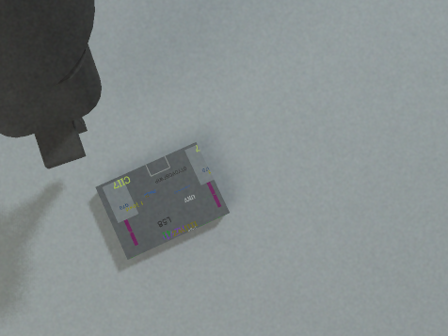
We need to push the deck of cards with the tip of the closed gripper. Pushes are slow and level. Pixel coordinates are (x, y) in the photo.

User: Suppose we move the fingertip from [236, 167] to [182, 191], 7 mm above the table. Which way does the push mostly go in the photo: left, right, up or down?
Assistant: left

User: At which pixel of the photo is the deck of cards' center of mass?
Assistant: [162, 201]

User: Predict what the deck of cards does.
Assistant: It slides along with almost no turn.
